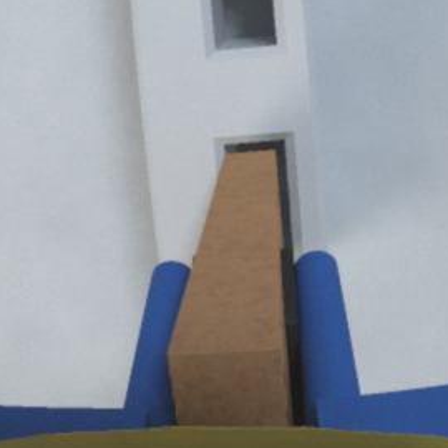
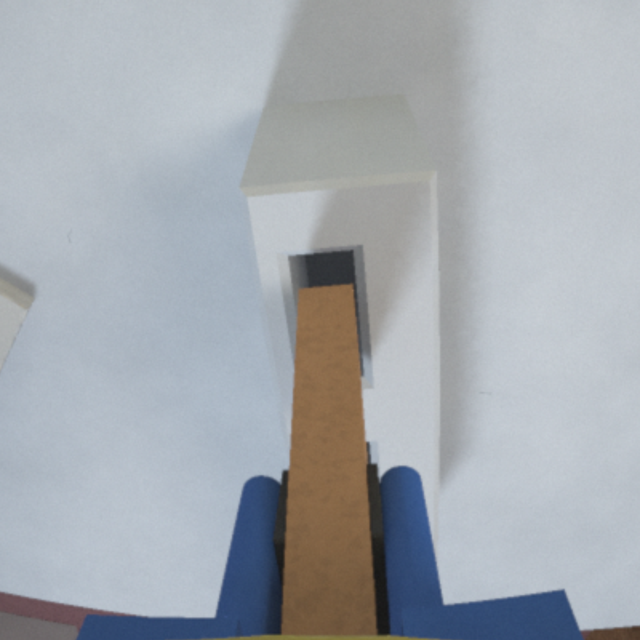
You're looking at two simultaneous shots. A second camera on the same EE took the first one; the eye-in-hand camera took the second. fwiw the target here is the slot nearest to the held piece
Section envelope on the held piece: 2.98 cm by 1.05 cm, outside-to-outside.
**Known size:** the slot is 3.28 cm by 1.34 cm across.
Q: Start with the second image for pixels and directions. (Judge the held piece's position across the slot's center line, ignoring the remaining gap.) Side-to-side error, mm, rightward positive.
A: 0.9 mm

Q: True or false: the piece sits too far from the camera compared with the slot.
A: True

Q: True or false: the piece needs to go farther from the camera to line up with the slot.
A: False

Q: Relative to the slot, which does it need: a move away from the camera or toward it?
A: toward
